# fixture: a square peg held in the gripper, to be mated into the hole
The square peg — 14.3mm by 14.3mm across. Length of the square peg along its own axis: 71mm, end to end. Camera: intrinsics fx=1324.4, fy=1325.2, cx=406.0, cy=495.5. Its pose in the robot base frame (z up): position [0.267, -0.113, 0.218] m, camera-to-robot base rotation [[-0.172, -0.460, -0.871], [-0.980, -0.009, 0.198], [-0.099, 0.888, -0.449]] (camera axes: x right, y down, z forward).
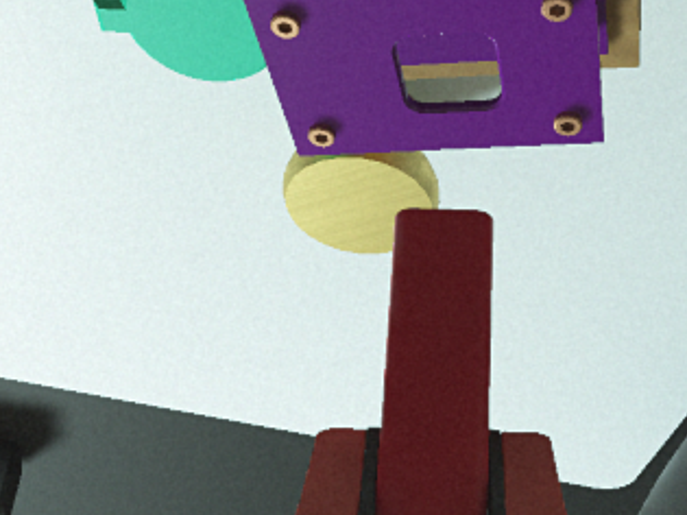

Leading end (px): (443, 237)
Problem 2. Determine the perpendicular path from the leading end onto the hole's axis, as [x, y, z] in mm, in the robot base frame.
[2.6, 1.4, 0.0]
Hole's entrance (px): (449, 74)
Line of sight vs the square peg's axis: 50°
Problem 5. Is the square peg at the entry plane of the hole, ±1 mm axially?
No
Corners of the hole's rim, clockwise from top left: (391, 39), (492, 33), (503, 107), (409, 112)
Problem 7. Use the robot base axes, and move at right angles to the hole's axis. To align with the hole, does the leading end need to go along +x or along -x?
+x
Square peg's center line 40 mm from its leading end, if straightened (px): (418, 476)
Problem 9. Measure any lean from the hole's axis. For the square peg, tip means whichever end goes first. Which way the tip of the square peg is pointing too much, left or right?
It points too much to the left.
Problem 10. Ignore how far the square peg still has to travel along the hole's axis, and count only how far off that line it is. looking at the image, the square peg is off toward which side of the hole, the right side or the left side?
the right side
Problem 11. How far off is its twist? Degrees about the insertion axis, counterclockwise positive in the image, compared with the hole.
-9
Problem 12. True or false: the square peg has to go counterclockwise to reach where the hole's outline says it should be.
True.
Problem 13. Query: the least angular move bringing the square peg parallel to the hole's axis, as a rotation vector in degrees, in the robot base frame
[-3, -1, 0]
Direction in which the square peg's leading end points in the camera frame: [0.05, -0.88, 0.48]
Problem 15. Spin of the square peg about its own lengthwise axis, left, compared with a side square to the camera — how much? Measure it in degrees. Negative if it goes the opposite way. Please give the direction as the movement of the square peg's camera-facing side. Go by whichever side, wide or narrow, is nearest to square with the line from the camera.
+1
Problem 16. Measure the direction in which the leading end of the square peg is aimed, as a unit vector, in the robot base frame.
[-0.02, 0.05, -1.00]
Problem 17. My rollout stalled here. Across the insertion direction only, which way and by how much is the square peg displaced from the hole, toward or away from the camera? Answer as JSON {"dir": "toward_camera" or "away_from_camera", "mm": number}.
{"dir": "away_from_camera", "mm": 2.2}
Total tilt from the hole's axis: 3°
